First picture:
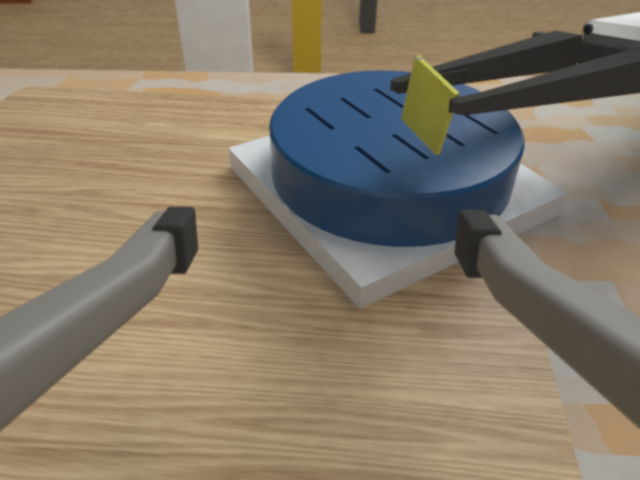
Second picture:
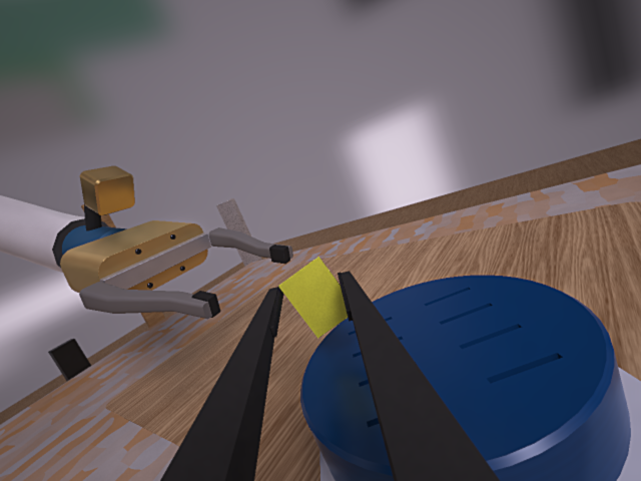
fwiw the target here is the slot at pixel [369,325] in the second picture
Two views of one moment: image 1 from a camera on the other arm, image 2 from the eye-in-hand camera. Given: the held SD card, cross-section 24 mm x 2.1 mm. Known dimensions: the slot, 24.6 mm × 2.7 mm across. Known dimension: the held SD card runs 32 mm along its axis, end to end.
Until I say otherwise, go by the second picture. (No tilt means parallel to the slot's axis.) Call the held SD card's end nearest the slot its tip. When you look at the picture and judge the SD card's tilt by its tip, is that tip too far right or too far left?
The tip is too far right.
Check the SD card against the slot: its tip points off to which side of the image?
Right
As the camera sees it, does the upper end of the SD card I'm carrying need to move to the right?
Yes
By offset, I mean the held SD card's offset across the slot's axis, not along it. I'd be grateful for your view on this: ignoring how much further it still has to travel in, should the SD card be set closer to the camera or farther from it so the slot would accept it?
farther
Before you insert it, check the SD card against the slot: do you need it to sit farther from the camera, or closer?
Farther
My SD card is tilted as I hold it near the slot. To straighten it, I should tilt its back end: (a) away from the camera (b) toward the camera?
b
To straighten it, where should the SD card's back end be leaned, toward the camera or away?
It should be leaned toward the camera.
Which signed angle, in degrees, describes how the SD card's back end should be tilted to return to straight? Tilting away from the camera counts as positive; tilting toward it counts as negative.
-8°
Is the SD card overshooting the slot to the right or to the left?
left
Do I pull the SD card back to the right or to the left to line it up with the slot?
right
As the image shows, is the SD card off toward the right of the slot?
No
